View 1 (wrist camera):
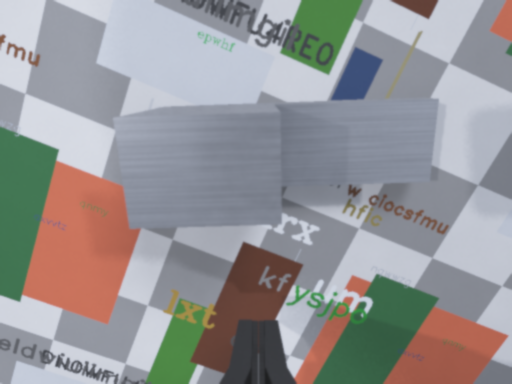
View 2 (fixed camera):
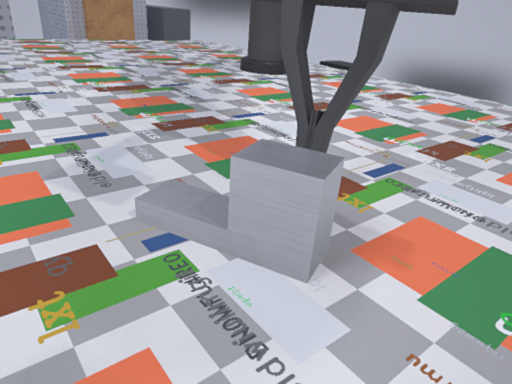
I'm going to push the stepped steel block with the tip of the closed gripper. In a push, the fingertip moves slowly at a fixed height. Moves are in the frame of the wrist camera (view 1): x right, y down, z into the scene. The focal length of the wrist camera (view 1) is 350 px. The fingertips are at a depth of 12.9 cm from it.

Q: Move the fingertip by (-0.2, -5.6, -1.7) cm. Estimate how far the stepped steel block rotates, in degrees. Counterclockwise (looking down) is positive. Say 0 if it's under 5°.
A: 0
